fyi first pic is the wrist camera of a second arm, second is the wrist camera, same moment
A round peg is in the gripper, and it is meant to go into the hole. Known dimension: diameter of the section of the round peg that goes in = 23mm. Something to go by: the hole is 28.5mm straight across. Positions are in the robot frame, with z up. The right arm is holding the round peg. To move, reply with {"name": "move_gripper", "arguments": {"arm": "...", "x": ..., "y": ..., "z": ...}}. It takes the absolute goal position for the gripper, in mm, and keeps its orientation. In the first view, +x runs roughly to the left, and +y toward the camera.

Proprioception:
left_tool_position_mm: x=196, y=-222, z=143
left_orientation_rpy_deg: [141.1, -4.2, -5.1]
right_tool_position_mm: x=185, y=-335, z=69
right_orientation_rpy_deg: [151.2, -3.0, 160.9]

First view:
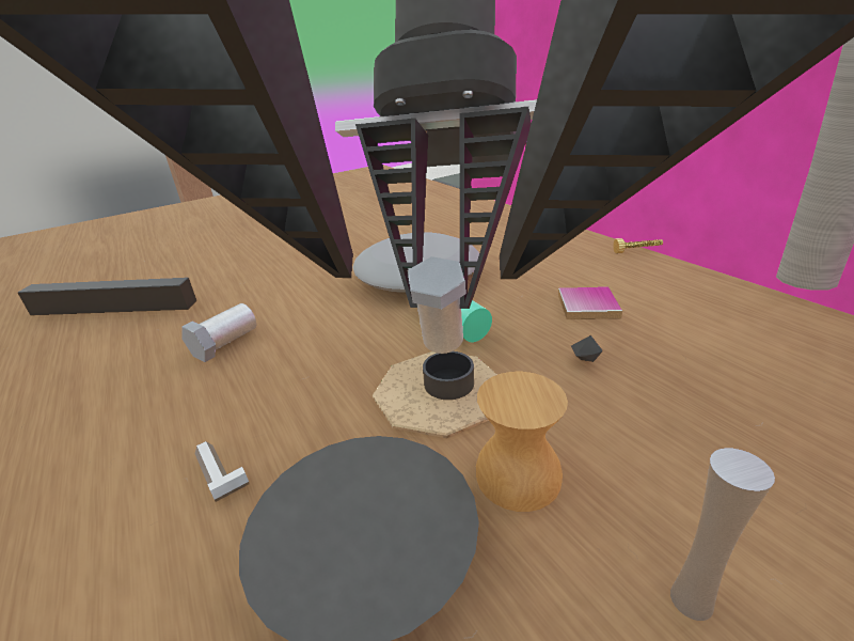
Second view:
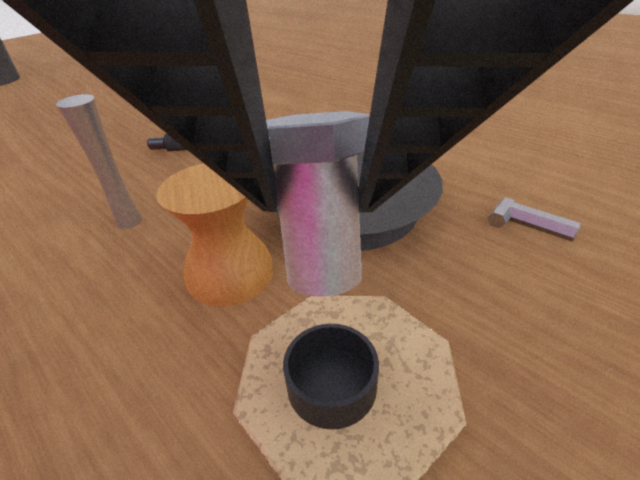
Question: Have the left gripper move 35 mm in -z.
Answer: {"name": "move_gripper", "arguments": {"arm": "left", "x": 196, "y": -222, "z": 108}}
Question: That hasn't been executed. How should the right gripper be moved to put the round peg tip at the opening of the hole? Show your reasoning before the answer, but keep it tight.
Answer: Now at x=185, y=-335, z=69
Move by x=-3, y=-11, z=-28
x: 185 - 3 = 182
y: -335 - 11 = -346
z: 69 - 28 = 41
Final answer: {"name": "move_gripper", "arguments": {"arm": "right", "x": 182, "y": -346, "z": 41}}
